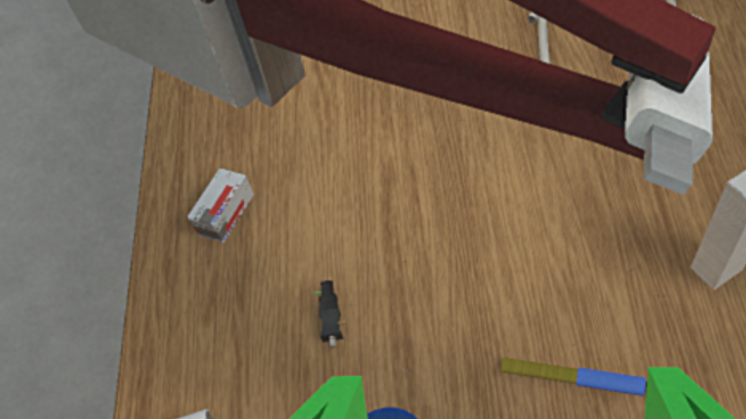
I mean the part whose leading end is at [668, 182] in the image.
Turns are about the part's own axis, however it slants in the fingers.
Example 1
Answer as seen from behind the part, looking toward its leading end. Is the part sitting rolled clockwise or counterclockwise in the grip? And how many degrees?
Counterclockwise, 17°
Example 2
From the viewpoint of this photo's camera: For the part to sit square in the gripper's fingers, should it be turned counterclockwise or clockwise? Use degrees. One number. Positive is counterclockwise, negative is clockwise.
+17
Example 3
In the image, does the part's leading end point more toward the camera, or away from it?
Toward
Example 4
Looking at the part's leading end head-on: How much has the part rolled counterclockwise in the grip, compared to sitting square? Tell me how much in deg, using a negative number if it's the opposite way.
-17
